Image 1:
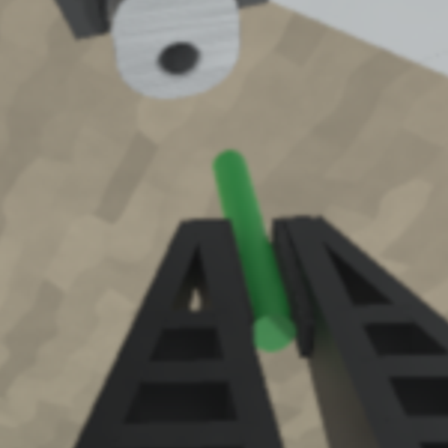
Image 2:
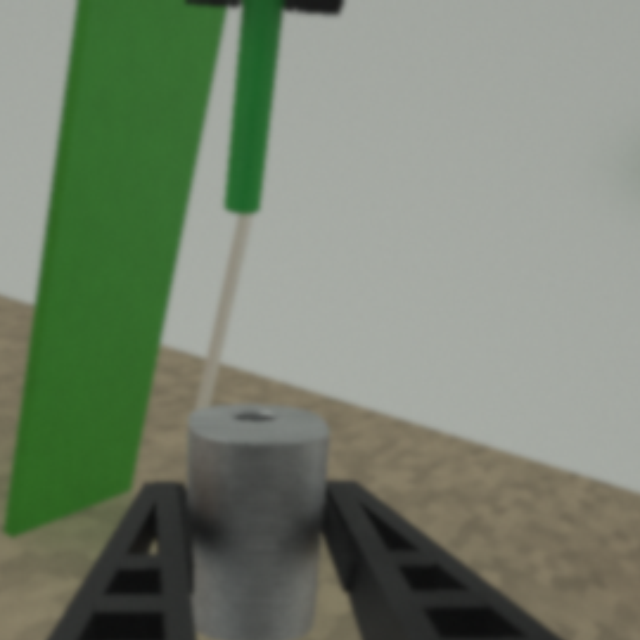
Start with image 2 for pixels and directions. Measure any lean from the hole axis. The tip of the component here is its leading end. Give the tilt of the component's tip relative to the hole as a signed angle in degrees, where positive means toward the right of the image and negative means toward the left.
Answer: -3.9°

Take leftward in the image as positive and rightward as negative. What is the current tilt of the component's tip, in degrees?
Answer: 3.9°

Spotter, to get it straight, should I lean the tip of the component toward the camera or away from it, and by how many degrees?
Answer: Toward the camera, 19.2°

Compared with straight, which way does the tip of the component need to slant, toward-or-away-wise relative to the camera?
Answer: Toward the camera

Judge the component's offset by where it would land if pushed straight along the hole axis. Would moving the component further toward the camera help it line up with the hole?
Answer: No

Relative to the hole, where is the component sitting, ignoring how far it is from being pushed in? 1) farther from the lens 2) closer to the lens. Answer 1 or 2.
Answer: 2

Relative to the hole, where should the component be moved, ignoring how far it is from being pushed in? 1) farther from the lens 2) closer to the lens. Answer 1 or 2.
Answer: 1

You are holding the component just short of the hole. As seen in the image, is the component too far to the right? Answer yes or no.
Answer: No
